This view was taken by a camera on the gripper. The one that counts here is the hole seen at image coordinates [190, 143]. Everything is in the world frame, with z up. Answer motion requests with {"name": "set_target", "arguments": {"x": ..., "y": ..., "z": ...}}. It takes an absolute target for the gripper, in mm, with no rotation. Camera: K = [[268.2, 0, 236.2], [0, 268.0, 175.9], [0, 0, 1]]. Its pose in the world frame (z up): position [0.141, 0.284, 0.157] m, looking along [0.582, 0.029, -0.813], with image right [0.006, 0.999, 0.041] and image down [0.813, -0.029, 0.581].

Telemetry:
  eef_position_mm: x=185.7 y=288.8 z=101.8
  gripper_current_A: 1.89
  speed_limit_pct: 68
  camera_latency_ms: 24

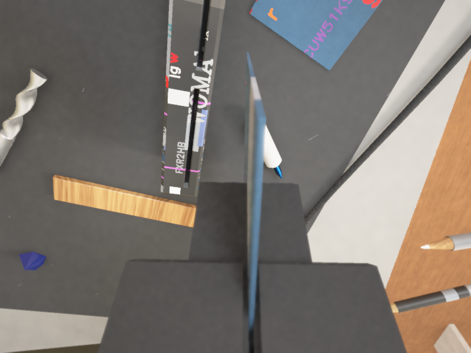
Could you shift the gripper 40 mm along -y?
{"name": "set_target", "arguments": {"x": 185.7, "y": 248.8, "z": 101.8}}

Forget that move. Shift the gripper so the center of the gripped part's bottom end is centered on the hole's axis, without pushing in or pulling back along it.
{"name": "set_target", "arguments": {"x": 202.2, "y": 262.1, "z": 101.8}}
